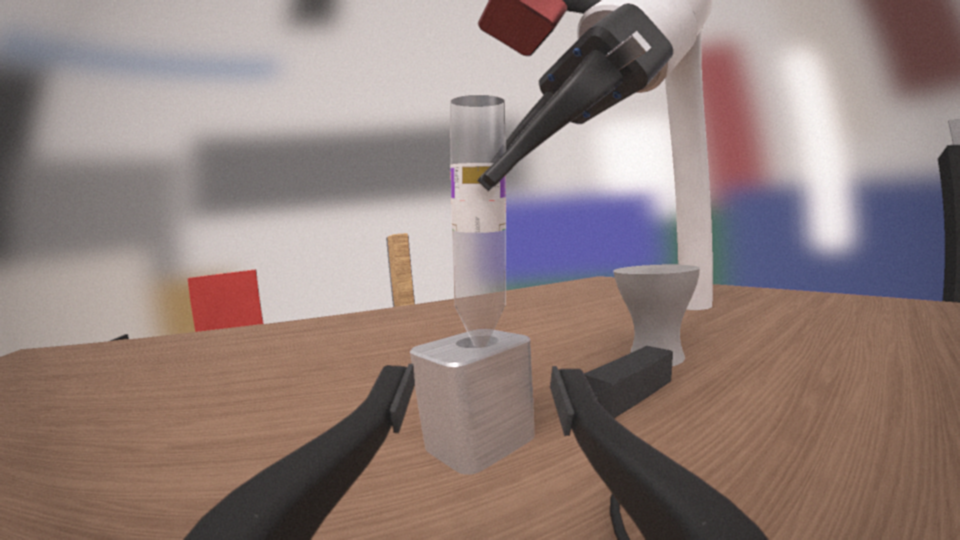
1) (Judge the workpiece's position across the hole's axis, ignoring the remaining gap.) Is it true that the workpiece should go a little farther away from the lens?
Yes
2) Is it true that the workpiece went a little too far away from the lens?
No
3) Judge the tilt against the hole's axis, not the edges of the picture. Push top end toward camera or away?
away
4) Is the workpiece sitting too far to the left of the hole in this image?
No
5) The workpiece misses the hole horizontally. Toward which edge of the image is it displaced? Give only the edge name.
right
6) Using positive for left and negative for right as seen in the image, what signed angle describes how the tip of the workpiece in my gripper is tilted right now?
4°
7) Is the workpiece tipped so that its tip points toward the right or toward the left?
Its tip points toward the left.
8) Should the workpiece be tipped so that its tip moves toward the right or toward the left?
Its tip should move toward the right.
